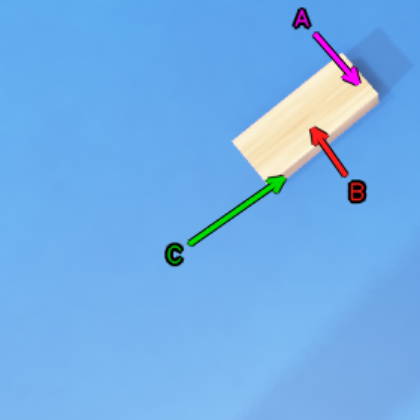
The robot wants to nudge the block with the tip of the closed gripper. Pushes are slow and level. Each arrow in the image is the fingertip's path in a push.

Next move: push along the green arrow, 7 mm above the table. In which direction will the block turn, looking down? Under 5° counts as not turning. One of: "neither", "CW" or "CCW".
CCW
